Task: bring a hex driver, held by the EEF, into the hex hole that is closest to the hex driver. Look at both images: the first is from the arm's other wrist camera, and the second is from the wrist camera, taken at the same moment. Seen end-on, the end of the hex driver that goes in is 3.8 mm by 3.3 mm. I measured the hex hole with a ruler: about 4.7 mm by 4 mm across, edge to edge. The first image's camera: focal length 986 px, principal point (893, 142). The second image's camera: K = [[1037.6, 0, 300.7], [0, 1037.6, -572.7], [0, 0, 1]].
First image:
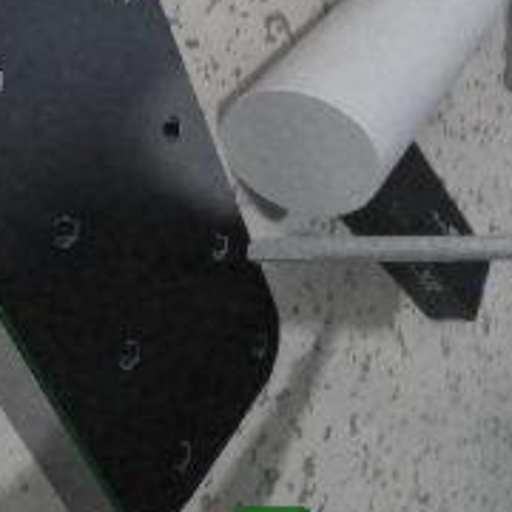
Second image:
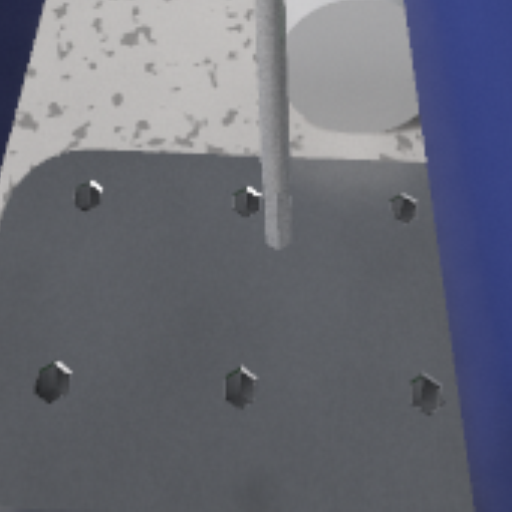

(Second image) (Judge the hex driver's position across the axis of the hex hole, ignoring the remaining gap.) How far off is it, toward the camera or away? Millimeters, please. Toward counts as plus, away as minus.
-2 mm

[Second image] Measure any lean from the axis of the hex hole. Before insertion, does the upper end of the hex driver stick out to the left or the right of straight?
left

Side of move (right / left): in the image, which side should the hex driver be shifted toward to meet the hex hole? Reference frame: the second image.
Left
